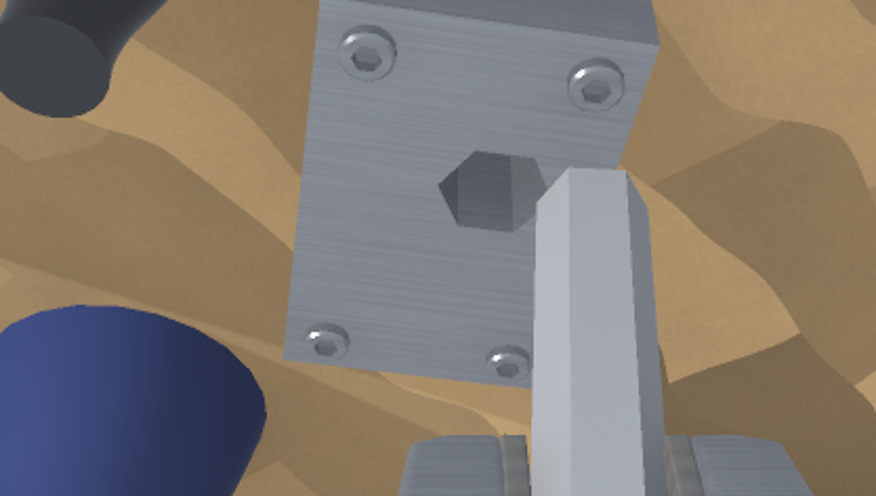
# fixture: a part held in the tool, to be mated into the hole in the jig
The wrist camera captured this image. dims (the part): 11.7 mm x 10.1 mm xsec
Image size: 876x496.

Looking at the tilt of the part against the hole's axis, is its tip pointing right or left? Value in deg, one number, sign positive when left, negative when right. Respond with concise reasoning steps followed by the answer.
Tip at (592, 205)
30 mm back along its center line: (598, 434)
If it were straight, that would be at (617, 435)
The difference has a component of 18.6 px left
At about 11.51 px/mm, that's 18.6 / 11.51 = 1.6 mm
Its back end leans asin(1.6 / 30) = 3° that way, so its tip points right
So: -3

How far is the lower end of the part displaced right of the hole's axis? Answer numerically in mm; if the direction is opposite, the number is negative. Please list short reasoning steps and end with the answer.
Tip at (592, 205), hole at (495, 192)
Gap along the axis ≈ 10.5 mm
Pushed straight in, it lands at (585, 142)
Its miss has a component of 93.2 px right
Scale that way ≈ 8.83 px/mm
Offset = 93.2 / 8.83 = 10.6 mm
So: 10.6

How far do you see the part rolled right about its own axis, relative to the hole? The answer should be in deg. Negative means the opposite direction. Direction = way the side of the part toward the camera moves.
-9

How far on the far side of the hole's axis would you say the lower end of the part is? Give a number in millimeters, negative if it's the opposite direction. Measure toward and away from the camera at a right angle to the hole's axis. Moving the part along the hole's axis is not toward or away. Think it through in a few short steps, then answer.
Tip at (592, 205), hole at (495, 192)
Gap along the axis ≈ 10.5 mm
Pushed straight in, it lands at (585, 142)
Its miss has a component of 43.6 px closer to the camera
Scale that way ≈ 6.72 px/mm
Offset = 43.6 / 6.72 = 6.5 mm
So: -6.5

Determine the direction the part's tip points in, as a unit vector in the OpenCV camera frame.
[0.08, -0.72, 0.69]

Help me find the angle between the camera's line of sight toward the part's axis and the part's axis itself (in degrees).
42 degrees

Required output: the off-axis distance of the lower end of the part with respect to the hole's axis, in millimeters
12.4 mm
